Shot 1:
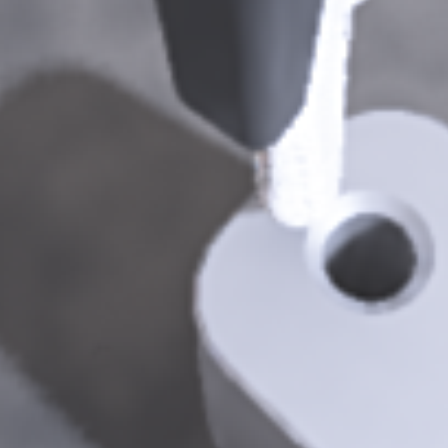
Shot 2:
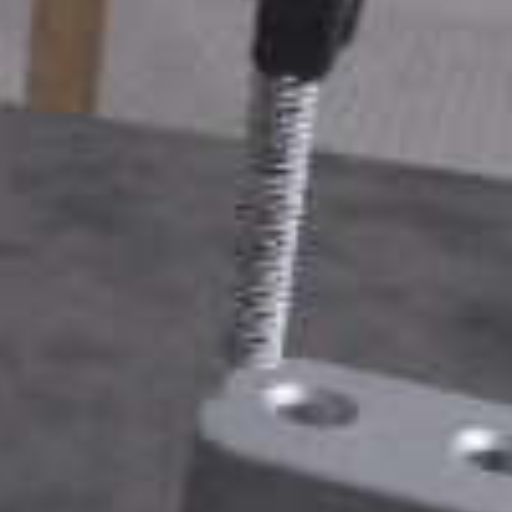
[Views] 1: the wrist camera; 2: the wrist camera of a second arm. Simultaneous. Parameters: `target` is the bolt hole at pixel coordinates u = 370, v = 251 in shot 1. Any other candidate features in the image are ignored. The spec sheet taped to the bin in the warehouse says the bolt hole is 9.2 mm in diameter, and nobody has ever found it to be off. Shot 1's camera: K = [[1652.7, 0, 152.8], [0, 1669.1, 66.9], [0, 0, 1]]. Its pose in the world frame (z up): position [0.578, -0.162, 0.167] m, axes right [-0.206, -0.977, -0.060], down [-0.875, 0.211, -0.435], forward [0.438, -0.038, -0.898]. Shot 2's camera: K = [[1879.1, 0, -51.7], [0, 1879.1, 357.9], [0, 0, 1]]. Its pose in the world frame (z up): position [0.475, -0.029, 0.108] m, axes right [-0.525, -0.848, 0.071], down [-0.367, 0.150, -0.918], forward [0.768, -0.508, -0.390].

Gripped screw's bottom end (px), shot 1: (296, 188)
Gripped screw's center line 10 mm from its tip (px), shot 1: (297, 145)
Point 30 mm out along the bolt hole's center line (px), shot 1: (391, 124)
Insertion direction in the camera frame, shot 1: [0.06, 0.44, 0.90]
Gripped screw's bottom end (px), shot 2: (249, 358)
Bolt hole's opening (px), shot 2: (311, 405)
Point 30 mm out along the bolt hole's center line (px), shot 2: (348, 174)
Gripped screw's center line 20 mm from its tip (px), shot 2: (268, 204)
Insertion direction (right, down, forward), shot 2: [-0.07, 0.92, 0.39]
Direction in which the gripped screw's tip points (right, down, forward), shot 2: [-0.05, 0.92, 0.39]
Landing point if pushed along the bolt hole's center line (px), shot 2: (243, 394)
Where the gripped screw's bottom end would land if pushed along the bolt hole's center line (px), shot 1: (295, 207)
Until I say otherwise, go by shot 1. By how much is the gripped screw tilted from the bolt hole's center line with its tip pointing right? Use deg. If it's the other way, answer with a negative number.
1
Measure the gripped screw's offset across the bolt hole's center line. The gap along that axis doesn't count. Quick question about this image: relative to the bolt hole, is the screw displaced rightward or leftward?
It's displaced leftward.
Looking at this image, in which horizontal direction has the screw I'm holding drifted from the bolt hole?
To the left.
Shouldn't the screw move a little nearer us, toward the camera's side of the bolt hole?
Yes
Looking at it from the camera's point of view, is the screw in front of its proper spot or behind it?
behind
